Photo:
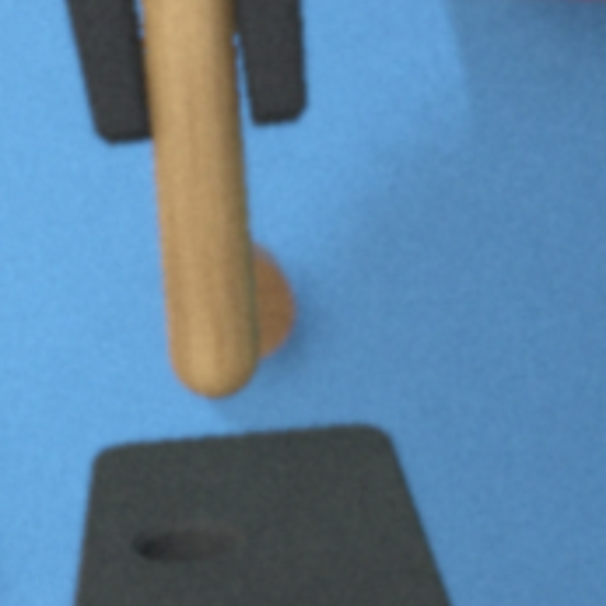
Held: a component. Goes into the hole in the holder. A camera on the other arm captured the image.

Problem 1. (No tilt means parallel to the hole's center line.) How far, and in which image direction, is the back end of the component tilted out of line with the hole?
2° to the right
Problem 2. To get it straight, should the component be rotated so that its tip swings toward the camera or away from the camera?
Toward the camera
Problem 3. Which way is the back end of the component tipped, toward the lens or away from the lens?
Toward the lens
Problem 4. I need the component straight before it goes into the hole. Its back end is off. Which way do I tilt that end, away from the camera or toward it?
Away from the camera.
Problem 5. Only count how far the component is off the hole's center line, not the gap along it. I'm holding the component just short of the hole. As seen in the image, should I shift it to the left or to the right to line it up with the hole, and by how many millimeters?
To the left, 3.1 mm
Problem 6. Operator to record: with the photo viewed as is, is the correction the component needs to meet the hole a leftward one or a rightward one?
Leftward
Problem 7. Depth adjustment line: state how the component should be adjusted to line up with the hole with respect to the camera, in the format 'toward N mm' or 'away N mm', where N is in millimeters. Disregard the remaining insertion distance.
toward 2.3 mm
